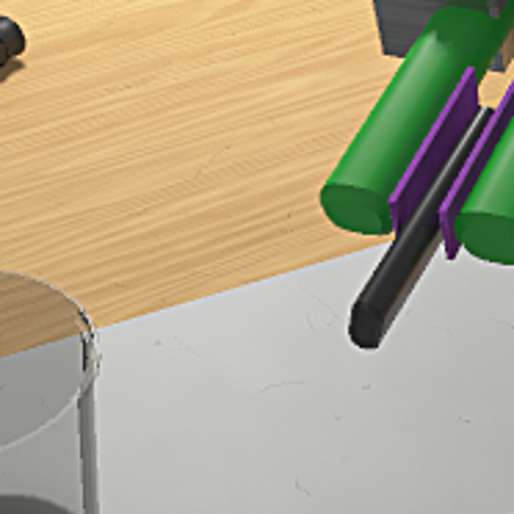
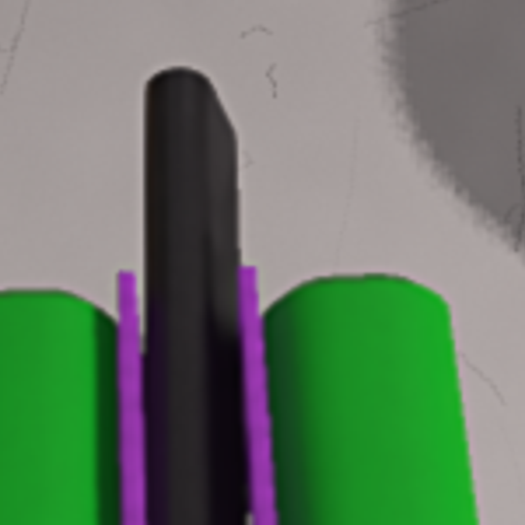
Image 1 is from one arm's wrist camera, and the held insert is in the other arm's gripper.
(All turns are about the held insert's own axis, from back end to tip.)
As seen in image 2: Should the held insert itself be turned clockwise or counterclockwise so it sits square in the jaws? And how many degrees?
clockwise, 16.7 degrees

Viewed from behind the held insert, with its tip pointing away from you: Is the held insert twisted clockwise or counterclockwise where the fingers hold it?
counterclockwise

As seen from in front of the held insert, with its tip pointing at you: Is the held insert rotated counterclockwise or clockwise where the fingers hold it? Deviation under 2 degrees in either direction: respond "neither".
clockwise
